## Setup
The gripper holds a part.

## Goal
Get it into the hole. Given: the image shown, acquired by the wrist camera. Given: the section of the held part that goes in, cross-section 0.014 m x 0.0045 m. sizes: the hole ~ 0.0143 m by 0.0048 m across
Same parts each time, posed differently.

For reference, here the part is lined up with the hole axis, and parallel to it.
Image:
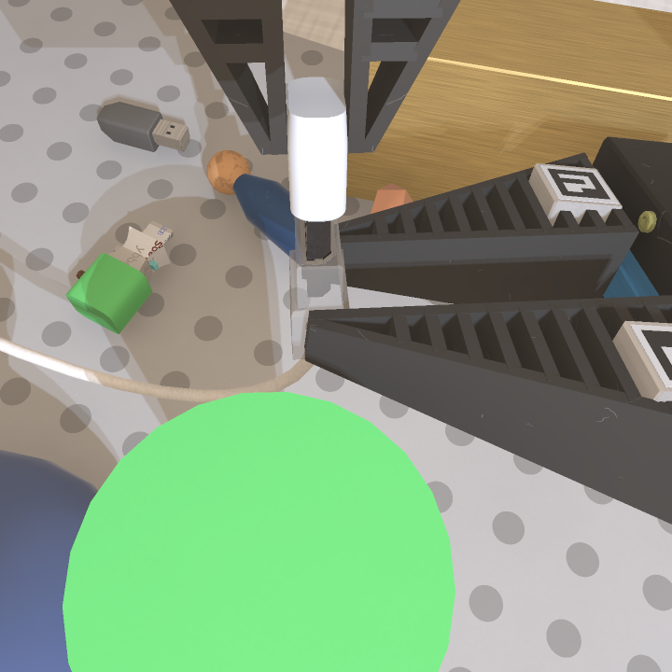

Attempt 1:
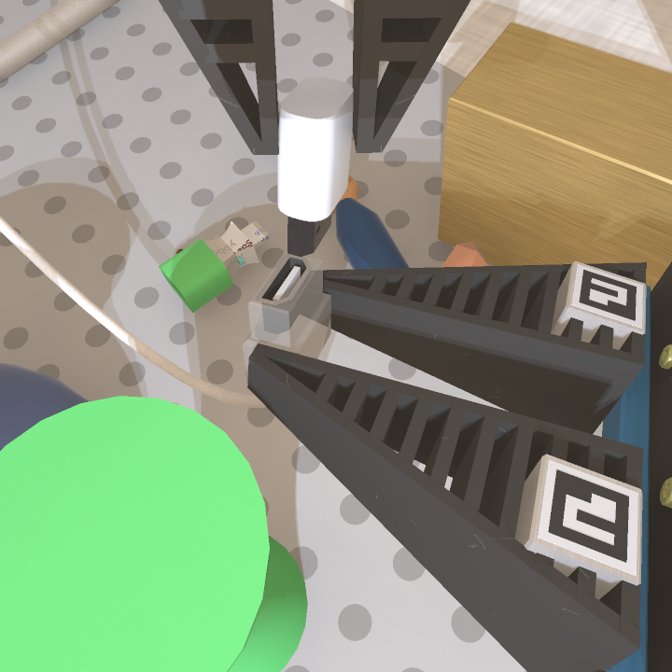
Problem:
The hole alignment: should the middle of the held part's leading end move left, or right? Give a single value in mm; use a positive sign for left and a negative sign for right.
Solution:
5.2

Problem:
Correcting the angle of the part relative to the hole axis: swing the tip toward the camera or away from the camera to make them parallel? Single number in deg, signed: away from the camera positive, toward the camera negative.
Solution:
-1

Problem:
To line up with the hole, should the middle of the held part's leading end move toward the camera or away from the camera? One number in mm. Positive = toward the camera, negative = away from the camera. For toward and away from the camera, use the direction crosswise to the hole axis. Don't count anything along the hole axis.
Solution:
1.2

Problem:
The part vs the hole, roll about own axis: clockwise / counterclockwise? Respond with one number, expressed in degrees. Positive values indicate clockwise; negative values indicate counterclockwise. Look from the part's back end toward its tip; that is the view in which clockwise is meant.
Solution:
-1
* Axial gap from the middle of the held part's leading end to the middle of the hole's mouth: 9.6 mm

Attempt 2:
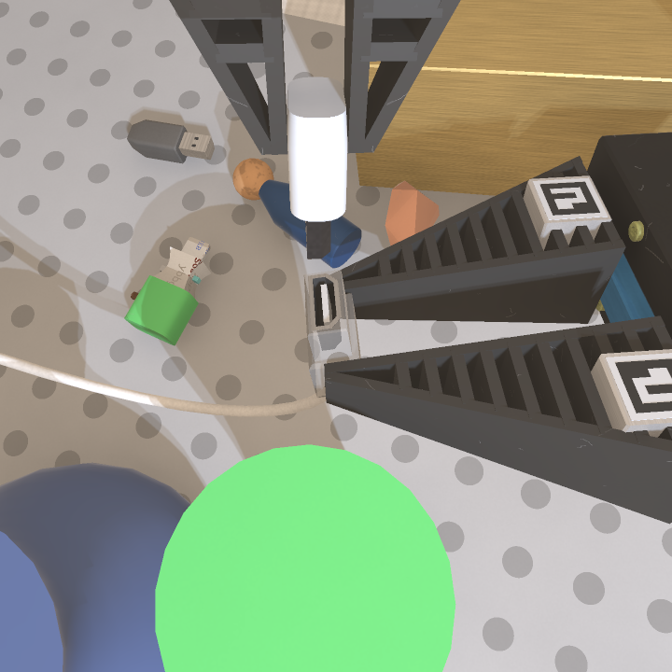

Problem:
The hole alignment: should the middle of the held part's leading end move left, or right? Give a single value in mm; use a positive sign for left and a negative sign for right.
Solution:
1.4

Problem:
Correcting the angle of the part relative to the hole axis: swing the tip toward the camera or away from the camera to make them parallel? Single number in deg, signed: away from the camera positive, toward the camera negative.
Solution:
7

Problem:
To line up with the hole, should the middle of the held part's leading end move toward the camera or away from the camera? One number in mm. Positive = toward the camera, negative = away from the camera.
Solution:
-2.2

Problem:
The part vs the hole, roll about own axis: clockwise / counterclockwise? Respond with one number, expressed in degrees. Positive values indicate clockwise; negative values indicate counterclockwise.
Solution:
0
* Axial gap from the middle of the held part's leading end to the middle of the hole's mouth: 21.2 mm

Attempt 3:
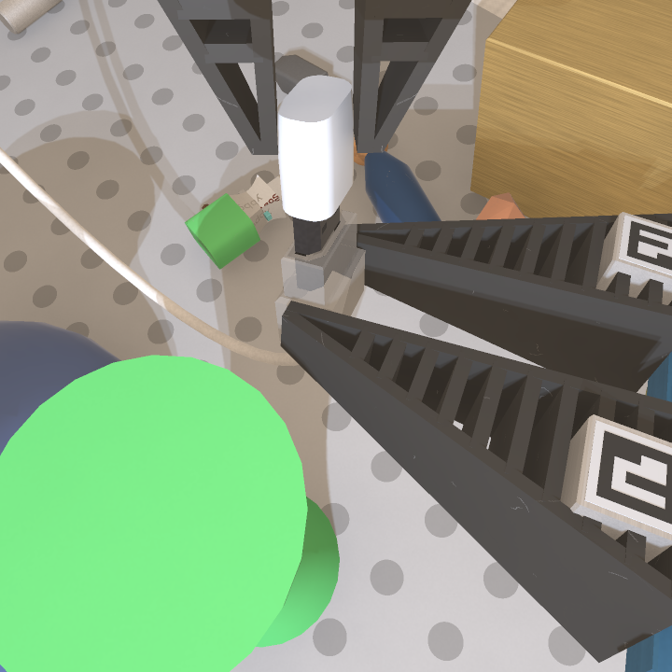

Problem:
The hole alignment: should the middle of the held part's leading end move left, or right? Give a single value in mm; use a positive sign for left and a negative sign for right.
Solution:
0.0

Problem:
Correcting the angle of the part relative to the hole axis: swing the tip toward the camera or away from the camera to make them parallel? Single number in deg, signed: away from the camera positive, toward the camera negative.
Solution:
0

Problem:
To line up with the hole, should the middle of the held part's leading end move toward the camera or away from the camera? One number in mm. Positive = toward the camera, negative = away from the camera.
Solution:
0.0

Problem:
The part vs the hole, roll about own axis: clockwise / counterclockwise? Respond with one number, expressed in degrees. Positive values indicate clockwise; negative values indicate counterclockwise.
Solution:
0
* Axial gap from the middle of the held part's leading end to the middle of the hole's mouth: 0.2 mm

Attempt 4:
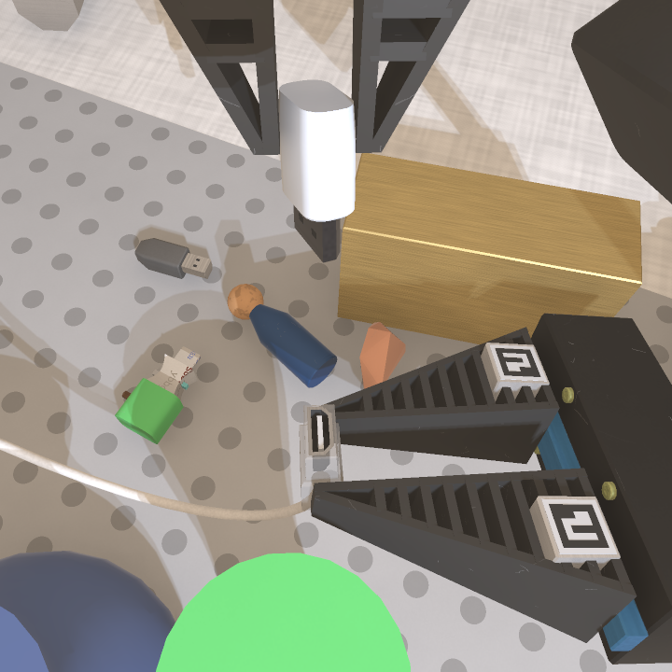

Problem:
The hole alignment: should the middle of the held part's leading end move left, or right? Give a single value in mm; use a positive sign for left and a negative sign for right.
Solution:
0.1

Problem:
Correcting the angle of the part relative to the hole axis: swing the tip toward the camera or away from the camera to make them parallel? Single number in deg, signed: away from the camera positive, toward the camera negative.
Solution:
4

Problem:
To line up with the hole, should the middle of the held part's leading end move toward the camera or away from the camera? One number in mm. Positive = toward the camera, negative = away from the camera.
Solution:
-4.9

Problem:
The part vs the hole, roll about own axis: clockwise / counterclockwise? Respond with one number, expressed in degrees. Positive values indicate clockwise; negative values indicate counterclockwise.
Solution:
-21
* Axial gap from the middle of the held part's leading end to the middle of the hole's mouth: 65.4 mm
